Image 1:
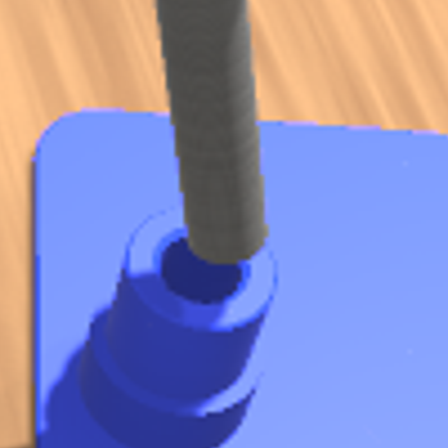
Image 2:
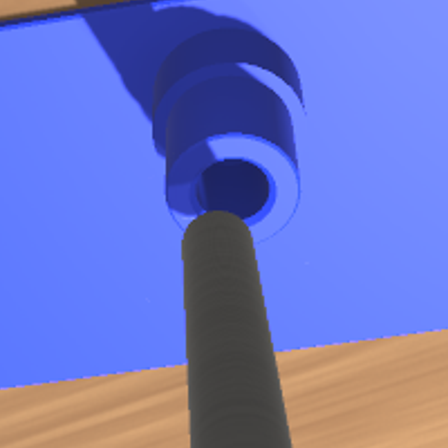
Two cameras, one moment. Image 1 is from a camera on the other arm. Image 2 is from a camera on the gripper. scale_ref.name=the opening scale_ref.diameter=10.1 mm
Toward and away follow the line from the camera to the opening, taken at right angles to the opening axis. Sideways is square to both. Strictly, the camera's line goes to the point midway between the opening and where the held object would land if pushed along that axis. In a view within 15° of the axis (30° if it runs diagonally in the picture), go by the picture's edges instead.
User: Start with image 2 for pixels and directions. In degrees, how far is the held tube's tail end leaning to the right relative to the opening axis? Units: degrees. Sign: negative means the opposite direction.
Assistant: +2
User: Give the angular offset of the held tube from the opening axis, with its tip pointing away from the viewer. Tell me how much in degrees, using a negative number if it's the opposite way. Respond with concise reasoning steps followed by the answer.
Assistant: If it were straight, the held tube would be seen about 35° from end-on
It's seen about 20° from end-on
Its tail end leans 35 - 20 = 15° toward the viewer, so its tip points away from the viewer
=> +15
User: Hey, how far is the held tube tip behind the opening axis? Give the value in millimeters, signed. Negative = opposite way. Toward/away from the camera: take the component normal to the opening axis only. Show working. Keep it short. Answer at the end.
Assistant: Image 2: tip at [217, 244], opening at [232, 193]
Image 1: tip at [227, 233], opening at [201, 265]
Let g be the gap along the axis, d the offset away from image 2's camera, and s the offset to the right in image 2
s ≈ -2.4 mm
In image 2 it looks 6.5 mm out along the axis: 0.54 g + 0.84 d + 0.01 s = 6.5
In image 1 it looks 1.7 mm across the axis (right is positive): 0.98 d - 0.19 s = 1.7
Solving: g = 10.1 mm, d = 1.3 mm
=> +1.3
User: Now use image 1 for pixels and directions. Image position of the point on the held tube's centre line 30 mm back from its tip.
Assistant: [207, 56]
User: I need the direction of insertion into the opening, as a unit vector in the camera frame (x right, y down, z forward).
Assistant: [0.00, 0.63, 0.78]
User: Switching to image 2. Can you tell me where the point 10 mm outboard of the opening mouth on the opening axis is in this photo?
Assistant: [235, 235]
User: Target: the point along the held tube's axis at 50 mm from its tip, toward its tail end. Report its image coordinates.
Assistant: [237, 421]
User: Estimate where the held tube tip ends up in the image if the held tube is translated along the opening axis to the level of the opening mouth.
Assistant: [215, 202]
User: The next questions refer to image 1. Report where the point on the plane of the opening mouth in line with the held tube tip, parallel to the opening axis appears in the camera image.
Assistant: [210, 282]
